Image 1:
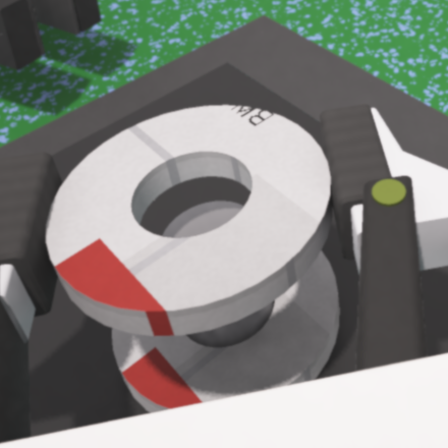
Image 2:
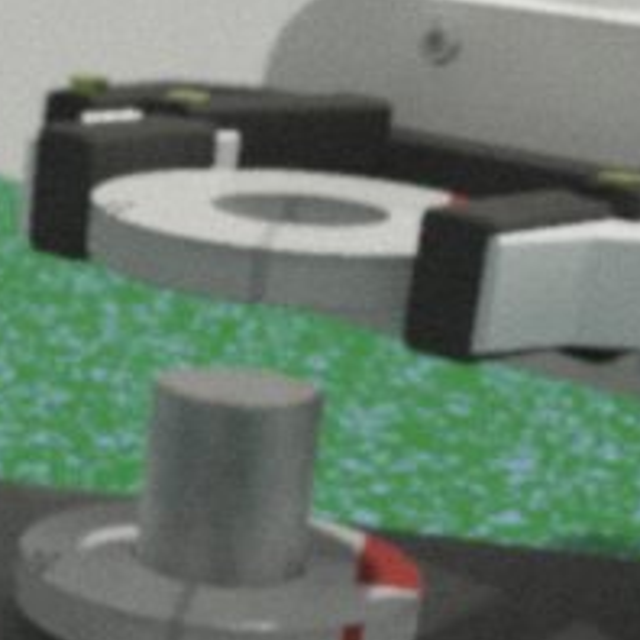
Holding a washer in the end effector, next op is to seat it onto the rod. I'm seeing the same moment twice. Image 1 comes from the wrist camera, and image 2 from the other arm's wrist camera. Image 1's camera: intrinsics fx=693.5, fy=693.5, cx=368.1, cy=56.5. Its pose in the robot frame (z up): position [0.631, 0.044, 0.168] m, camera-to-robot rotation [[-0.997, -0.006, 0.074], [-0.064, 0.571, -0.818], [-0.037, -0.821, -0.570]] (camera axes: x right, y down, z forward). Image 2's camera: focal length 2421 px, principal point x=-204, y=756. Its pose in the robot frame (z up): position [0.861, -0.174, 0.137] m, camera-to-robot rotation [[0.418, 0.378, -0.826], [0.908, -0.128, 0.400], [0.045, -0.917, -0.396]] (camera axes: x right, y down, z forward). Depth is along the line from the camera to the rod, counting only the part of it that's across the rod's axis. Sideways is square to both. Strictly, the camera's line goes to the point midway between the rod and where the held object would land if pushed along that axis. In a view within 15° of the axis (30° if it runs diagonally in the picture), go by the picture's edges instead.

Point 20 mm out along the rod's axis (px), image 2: x=263, y=186
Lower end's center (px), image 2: x=293, y=263
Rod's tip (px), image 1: x=210, y=238
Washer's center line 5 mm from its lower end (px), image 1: x=193, y=193
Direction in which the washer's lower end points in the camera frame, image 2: [-0.04, 0.91, 0.40]
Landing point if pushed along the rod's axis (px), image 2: x=278, y=380
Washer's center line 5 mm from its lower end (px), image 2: x=299, y=213
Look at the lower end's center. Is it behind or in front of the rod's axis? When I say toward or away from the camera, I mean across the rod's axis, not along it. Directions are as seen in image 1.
In front
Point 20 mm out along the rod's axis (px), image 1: x=188, y=150
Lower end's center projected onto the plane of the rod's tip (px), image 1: x=212, y=267
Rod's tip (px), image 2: x=239, y=389
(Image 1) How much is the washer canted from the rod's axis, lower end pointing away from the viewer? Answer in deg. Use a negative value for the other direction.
-1
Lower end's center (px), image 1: x=199, y=217
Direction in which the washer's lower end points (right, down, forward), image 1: [0.04, 0.83, 0.56]
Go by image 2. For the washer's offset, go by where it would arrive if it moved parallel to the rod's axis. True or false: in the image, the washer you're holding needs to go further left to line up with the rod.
True
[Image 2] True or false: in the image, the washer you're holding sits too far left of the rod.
False
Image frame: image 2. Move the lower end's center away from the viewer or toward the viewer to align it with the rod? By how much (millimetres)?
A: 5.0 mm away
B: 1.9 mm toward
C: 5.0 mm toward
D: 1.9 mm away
C
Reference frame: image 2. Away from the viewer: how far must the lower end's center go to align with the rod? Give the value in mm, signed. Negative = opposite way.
-5.0
